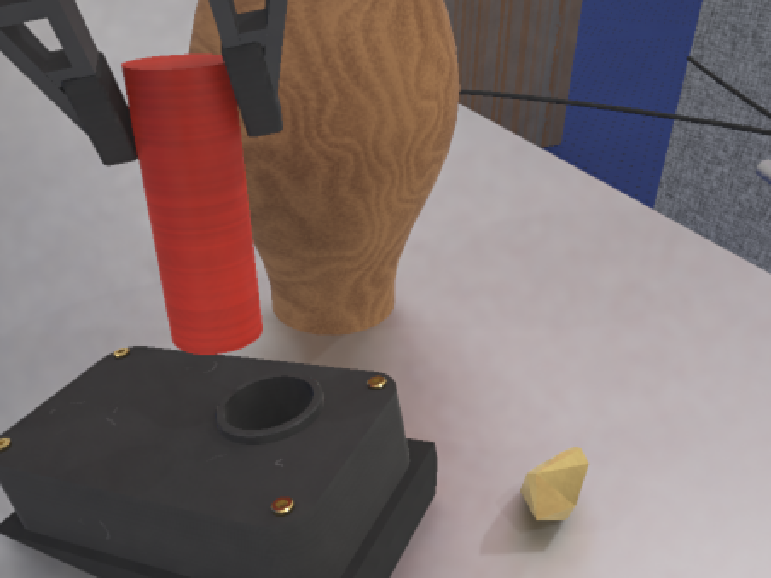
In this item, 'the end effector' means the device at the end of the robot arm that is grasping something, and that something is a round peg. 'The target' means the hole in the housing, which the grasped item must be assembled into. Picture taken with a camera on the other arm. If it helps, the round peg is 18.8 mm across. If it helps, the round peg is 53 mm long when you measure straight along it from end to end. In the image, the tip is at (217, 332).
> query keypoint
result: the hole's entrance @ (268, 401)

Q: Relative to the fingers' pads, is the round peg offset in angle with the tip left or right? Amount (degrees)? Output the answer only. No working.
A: 8 deg left
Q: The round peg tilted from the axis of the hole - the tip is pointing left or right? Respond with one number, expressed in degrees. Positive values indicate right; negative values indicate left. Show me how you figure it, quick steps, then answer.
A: Tip at (217, 332)
50 mm back along its center line: (180, 78)
If it were straight, that would be at (137, 84)
The difference has a component of 42.5 px right
At about 5.83 px/mm, that's 42.5 / 5.83 = 7.3 mm
Its tail end leans asin(7.3 / 50) = 8° that way, so its tip points left
=> -8
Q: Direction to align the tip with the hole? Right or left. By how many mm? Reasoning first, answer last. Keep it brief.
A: Tip at (217, 332), hole at (268, 401)
Gap along the axis ≈ 22.2 mm
Pushed straight in, it lands at (245, 418)
Its miss has a component of 26.9 px left
Scale that way ≈ 4.46 px/mm
Offset = 26.9 / 4.46 = 6.0 mm
=> 6.0 mm right
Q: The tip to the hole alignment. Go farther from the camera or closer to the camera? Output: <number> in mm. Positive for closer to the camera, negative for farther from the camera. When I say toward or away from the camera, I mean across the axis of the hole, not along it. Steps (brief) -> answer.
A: Tip at (217, 332), hole at (268, 401)
Gap along the axis ≈ 22.2 mm
Pushed straight in, it lands at (245, 418)
Its miss has a component of 8.6 px closer to the camera
Scale that way ≈ 2.33 px/mm
Offset = 8.6 / 2.33 = 3.7 mm
=> -3.7
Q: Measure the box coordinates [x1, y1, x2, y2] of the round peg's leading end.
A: [171, 312, 262, 354]
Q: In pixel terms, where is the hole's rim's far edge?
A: (260, 380)
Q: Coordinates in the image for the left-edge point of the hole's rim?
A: (223, 415)
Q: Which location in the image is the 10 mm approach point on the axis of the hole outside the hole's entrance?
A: (257, 365)
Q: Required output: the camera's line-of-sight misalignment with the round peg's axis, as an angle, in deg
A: 63
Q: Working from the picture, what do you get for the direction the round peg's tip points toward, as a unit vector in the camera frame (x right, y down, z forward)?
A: [0.03, 0.86, 0.50]
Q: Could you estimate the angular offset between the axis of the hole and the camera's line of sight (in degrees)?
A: 58
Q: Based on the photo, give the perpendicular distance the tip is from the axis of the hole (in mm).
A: 7.1
